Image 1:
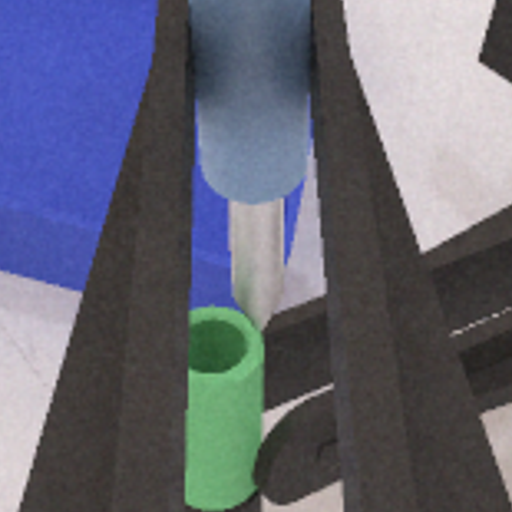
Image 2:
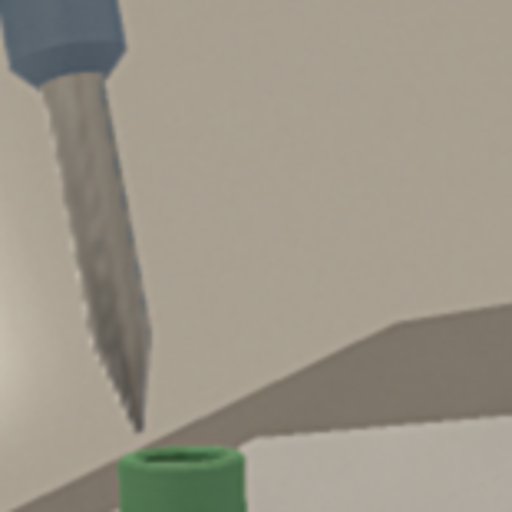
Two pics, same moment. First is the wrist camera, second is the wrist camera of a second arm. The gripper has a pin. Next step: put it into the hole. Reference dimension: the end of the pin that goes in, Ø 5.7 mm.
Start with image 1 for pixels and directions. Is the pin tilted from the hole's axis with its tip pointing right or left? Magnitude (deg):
right, 1°

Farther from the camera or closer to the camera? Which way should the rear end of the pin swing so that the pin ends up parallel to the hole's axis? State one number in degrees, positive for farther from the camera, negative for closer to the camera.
12

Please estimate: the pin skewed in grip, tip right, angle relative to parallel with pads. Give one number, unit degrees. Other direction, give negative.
0
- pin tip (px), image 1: [259, 329]
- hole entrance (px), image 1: [212, 343]
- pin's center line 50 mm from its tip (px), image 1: [251, 53]
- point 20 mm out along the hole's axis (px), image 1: [209, 219]
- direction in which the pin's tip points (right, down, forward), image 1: [0.00, 0.70, 0.71]
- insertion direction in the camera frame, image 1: [-0.02, 0.83, 0.56]
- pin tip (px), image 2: [139, 433]
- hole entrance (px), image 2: [181, 455]
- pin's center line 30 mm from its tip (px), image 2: [75, 99]
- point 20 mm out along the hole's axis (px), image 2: [172, 236]
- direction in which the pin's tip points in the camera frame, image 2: [0.18, 0.98, 0.07]
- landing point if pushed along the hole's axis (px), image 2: [140, 463]
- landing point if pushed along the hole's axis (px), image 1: [259, 345]

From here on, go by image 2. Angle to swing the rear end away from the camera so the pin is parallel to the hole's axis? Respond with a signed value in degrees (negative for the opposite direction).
-8

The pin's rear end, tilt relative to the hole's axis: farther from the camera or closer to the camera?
farther
